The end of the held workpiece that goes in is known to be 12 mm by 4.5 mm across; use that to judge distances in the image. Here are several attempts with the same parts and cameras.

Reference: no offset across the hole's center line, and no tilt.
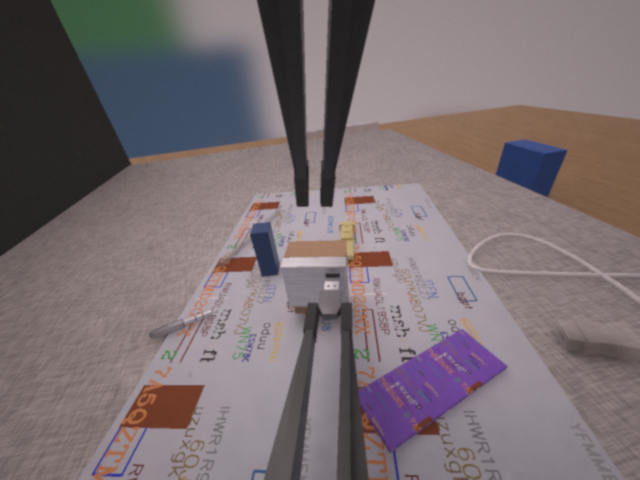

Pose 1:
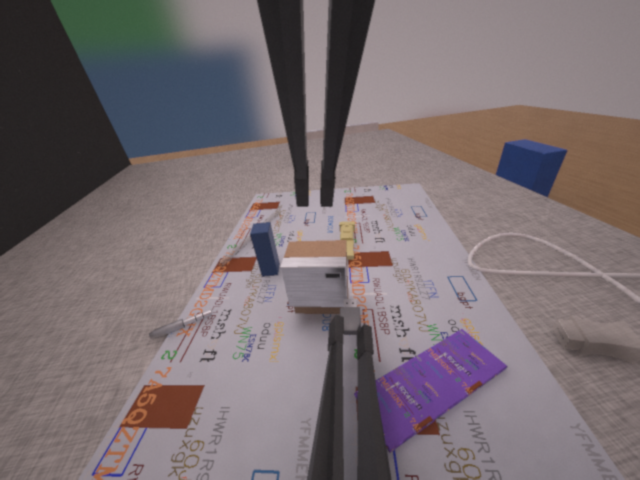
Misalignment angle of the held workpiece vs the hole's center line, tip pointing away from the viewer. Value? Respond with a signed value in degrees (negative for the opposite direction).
0
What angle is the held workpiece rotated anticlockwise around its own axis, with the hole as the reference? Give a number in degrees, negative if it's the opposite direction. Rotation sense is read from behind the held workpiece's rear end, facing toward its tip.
4
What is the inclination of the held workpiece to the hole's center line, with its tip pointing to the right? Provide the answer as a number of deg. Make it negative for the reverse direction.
0
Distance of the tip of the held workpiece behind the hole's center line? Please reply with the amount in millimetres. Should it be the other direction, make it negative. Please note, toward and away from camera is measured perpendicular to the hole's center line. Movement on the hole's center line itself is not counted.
28.1
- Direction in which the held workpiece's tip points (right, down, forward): [0.09, -0.57, 0.82]

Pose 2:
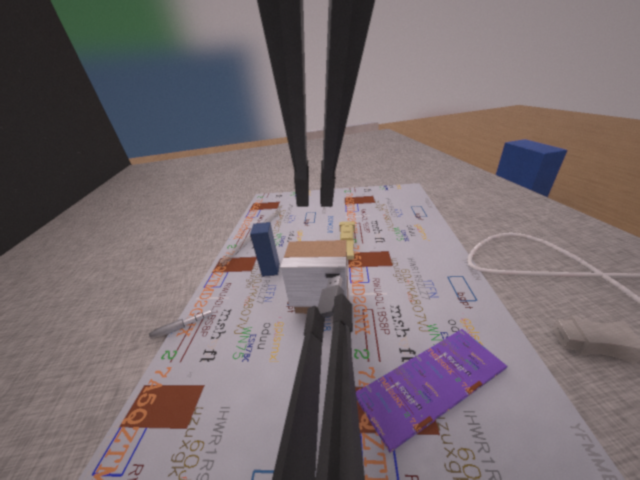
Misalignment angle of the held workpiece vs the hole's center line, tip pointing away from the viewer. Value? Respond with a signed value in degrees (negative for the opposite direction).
-9
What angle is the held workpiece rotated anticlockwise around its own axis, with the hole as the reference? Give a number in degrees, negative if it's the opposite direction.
31
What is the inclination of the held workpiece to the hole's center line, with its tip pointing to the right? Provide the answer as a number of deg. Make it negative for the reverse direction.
7
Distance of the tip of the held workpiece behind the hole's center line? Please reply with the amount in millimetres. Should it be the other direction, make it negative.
-0.8
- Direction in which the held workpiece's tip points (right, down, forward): [0.21, -0.67, 0.71]

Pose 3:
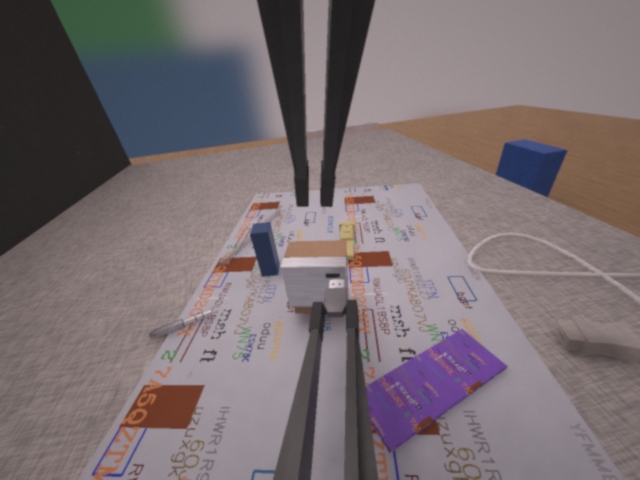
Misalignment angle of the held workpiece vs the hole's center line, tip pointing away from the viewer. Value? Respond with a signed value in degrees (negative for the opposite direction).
0
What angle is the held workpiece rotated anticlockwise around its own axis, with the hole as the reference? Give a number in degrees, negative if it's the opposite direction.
2
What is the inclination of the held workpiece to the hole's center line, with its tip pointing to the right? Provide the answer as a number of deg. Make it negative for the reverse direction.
0
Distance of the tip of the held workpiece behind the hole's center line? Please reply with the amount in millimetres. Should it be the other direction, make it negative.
-2.0
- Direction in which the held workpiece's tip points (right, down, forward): [0.09, -0.57, 0.82]

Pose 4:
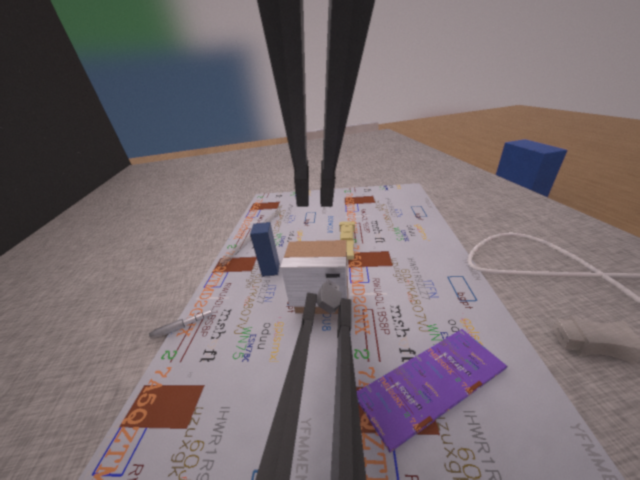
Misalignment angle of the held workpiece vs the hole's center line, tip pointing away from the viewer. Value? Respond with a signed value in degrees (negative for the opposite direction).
15
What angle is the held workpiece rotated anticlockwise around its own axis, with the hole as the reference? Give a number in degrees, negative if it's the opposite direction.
-34
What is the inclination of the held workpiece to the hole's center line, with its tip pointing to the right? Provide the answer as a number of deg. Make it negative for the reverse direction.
5
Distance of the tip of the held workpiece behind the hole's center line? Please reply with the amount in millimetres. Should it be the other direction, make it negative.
2.2
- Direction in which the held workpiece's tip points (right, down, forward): [0.17, -0.33, 0.93]

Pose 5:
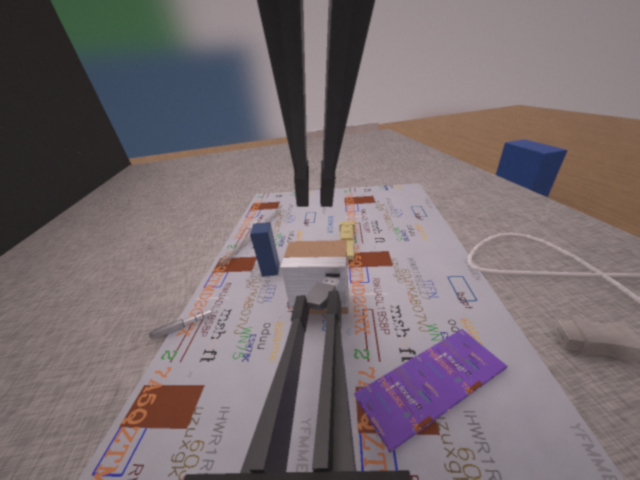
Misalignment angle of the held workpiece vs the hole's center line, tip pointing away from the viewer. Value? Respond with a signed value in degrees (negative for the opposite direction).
3
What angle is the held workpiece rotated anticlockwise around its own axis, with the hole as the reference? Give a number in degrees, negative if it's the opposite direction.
4
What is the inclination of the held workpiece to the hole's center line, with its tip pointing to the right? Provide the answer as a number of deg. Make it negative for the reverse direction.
20
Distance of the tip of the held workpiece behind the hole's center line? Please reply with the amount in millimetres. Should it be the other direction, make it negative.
0.0
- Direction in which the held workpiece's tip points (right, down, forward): [0.43, -0.46, 0.78]

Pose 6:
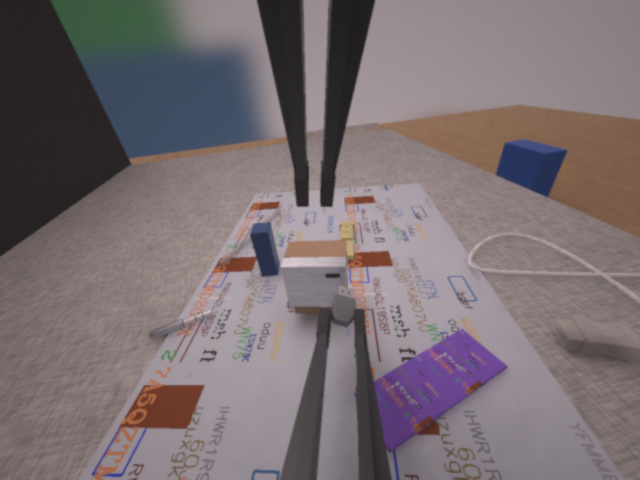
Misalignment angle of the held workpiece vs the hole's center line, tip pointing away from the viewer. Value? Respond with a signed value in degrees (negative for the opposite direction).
0
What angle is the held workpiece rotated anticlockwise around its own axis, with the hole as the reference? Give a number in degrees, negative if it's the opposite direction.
-16
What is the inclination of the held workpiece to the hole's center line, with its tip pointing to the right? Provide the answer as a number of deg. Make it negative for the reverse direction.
5
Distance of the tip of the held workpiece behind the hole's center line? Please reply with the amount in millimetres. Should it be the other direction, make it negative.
3.8
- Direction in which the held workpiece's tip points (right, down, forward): [0.18, -0.57, 0.80]
